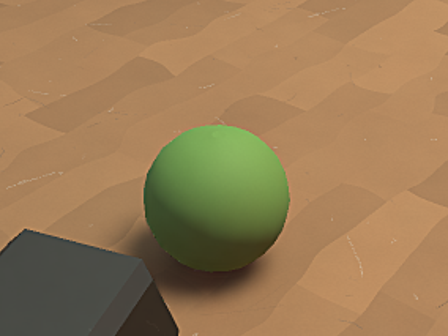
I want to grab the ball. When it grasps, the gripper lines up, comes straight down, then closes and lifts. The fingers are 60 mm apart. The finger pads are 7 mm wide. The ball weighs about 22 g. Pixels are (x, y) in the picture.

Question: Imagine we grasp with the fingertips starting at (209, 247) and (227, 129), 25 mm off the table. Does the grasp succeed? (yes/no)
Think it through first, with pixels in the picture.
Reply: Way in: clear.
The fingers overlap it by 16 mm from their tips.
Width at the pads: 39 mm
Once gripped, the pads press on it about 10° from head-on.
Weight: about 22 g
Center of mass: (216, 198), 1 mm horizontally from the middle of where it's gripped
The pads can hold that.
Answer: yes
